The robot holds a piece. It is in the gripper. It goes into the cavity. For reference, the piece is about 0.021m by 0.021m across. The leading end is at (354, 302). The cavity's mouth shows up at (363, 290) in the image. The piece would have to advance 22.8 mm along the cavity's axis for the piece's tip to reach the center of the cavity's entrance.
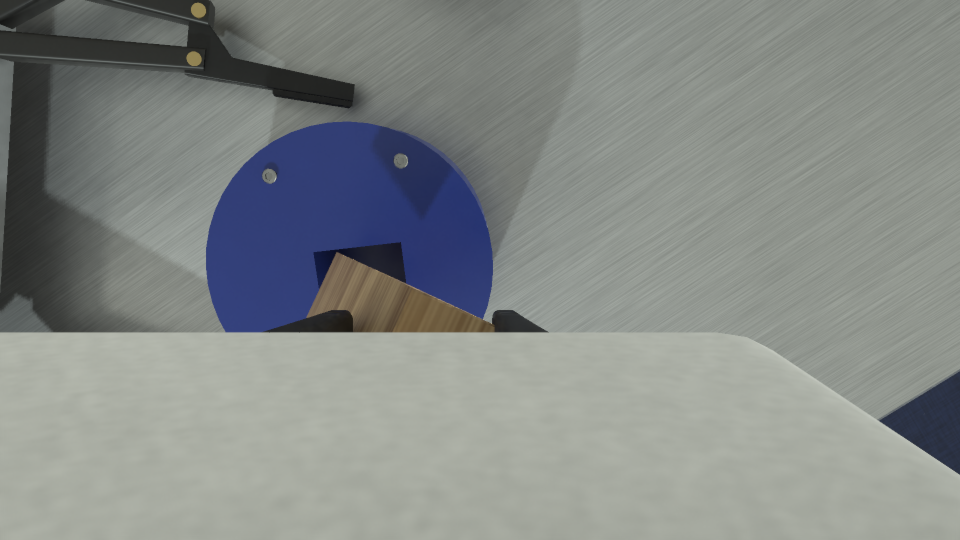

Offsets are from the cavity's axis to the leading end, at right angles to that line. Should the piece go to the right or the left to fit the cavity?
It should go to the left.

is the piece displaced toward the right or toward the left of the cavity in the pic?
toward the right

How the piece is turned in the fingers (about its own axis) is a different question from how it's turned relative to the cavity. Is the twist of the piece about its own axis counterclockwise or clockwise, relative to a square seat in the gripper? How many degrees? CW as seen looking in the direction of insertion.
Clockwise, 26°

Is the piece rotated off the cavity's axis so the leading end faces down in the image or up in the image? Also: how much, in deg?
Down, 2°

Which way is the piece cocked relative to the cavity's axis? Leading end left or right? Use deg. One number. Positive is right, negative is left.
-21

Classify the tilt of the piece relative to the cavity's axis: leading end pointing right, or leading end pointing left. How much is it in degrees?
Left, 21°

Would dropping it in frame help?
Yes

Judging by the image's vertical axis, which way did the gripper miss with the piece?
Up

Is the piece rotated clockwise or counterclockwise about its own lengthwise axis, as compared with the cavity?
Clockwise

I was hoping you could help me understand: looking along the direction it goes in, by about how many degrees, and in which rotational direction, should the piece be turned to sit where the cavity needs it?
33° counterclockwise
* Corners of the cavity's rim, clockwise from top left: (313, 252), (400, 242), (412, 327), (326, 337)
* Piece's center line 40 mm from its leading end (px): (394, 330)
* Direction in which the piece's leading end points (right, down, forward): [-0.36, -0.12, 0.92]
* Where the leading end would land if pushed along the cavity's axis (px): (365, 287)
